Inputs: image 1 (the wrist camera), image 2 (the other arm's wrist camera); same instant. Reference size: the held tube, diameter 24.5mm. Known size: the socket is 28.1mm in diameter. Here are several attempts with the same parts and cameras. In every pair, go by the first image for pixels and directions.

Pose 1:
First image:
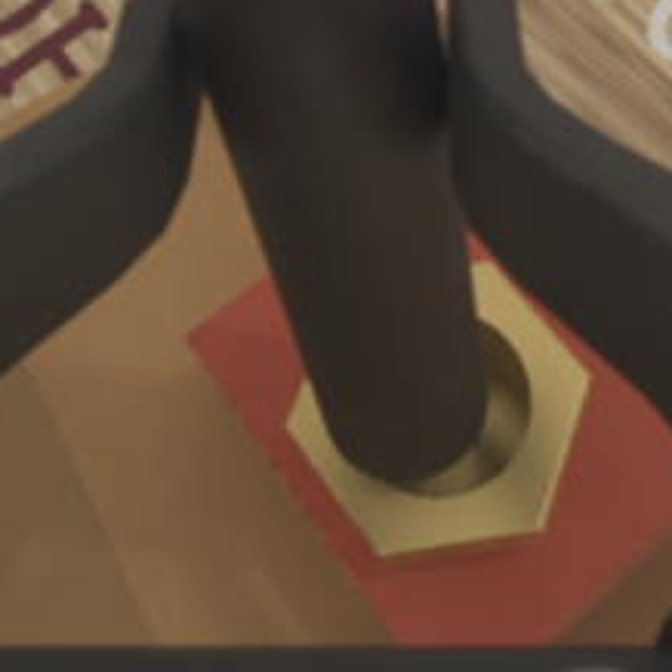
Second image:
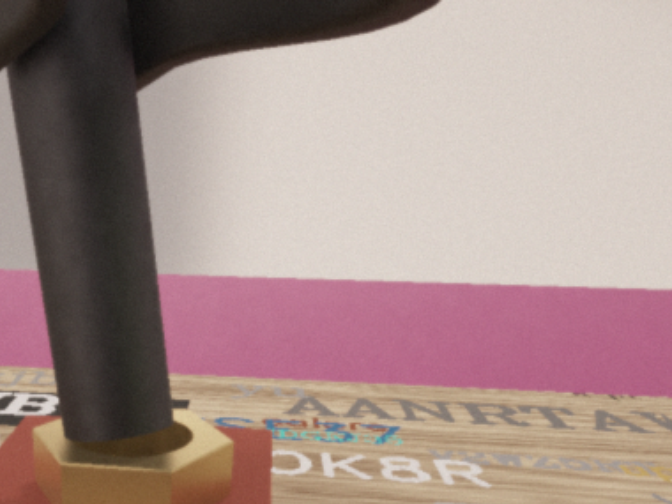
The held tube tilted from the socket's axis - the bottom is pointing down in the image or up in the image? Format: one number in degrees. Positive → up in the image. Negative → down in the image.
-12
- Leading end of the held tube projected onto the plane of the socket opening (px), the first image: (406, 405)
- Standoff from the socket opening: 3 mm

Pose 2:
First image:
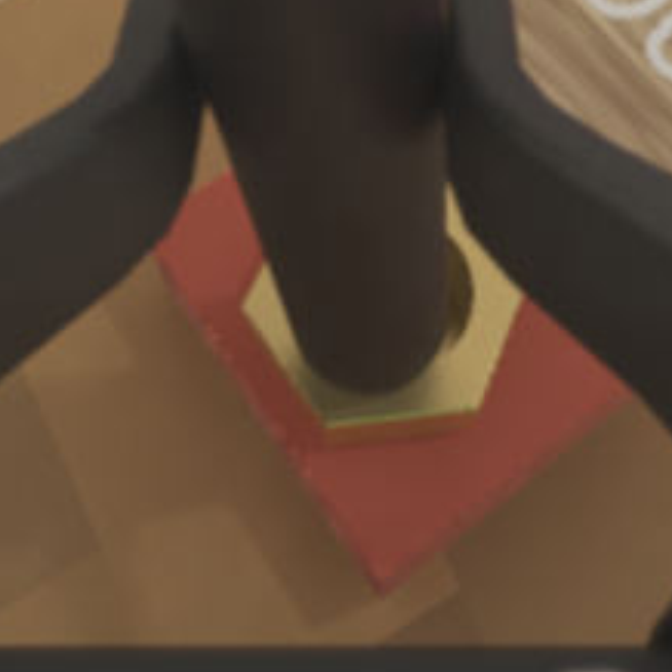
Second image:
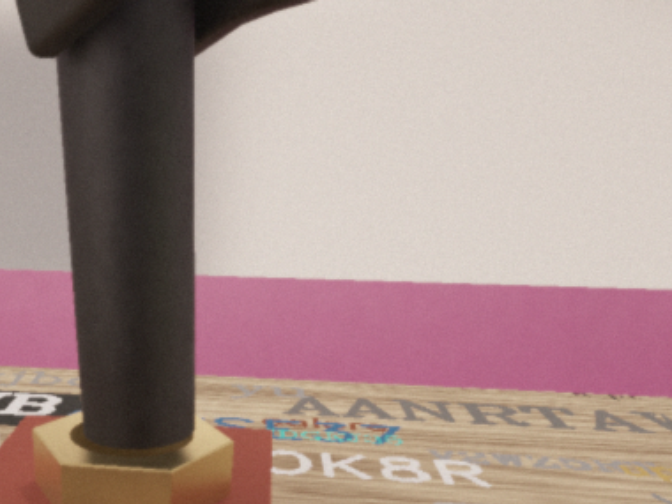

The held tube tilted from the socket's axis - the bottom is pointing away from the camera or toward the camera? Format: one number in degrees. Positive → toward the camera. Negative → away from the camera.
1
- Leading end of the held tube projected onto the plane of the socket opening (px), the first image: (370, 321)
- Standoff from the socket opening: 3 mm

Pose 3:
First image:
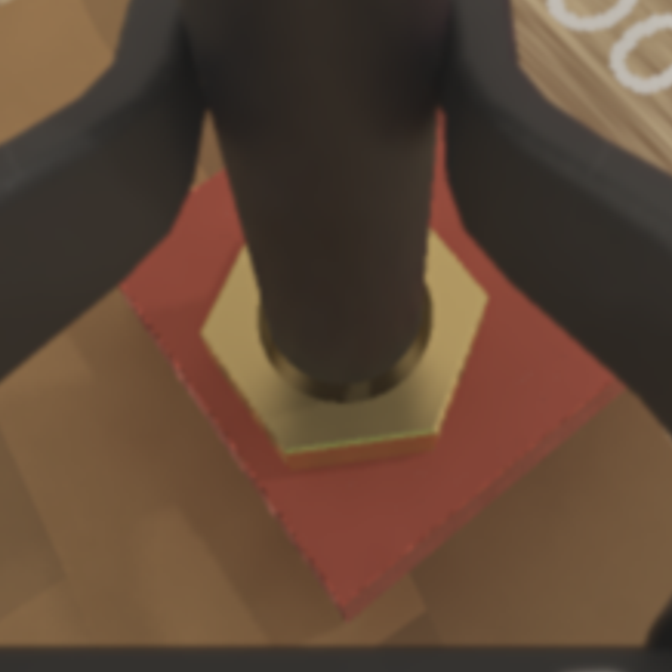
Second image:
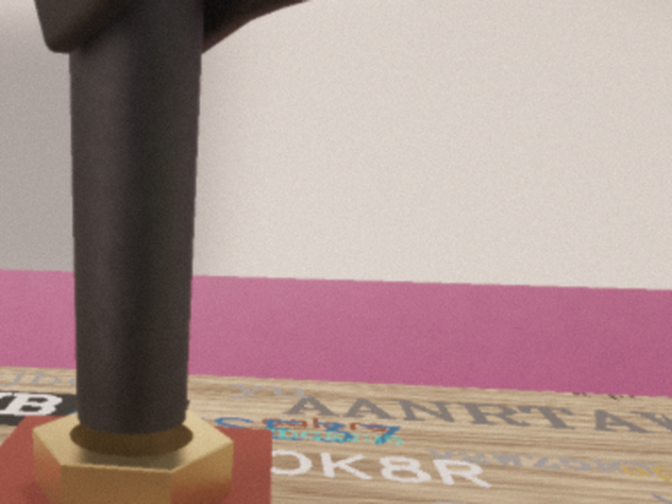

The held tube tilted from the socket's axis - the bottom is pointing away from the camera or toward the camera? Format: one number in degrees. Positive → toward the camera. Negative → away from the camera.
0
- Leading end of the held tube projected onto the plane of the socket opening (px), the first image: (345, 314)
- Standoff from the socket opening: 4 mm
